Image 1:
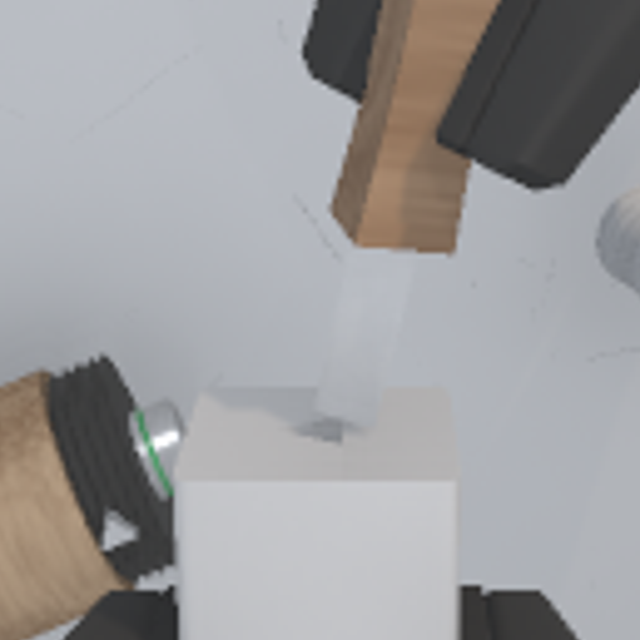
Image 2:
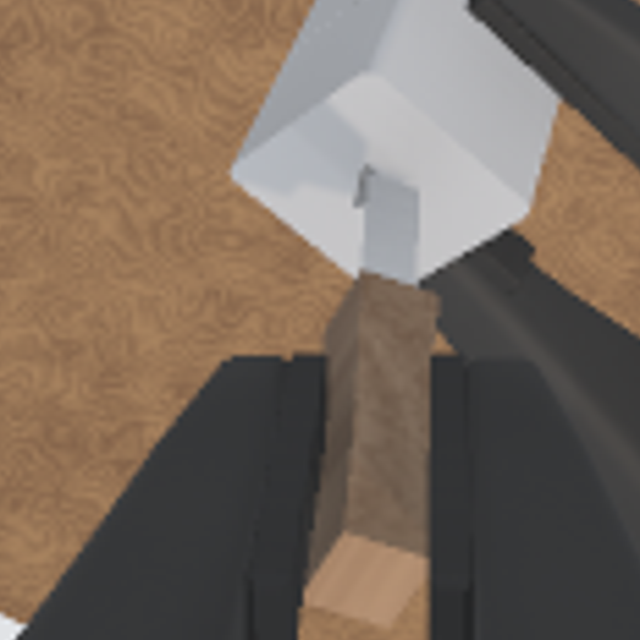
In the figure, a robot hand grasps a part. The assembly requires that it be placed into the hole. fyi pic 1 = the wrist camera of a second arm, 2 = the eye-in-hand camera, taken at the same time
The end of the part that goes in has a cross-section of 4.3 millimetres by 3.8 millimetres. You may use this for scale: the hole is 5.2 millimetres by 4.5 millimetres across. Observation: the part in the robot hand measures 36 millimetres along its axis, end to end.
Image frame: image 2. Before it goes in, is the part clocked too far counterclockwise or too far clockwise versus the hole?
counterclockwise
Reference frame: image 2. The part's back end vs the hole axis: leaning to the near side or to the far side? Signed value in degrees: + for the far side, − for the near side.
-8
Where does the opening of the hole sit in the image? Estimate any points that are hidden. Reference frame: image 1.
(321, 430)
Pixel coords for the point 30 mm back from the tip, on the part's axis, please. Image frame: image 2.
(370, 502)
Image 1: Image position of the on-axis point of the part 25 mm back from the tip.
(430, 63)
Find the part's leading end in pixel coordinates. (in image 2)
(386, 191)
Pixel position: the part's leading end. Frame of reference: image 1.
(347, 413)
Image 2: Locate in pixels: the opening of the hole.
(376, 191)
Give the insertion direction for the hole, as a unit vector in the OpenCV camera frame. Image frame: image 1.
[0.00, 0.97, 0.26]
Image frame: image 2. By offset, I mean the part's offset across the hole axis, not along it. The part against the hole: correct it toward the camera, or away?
away
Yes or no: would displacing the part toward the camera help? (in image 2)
No
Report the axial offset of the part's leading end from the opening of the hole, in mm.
1.2 mm
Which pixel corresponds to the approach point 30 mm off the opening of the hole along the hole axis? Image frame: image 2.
(252, 509)
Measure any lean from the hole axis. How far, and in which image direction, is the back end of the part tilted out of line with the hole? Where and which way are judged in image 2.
11° to the right
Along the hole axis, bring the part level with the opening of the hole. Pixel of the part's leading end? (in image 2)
(391, 181)
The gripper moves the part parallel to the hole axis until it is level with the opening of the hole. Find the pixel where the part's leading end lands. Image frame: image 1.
(347, 429)
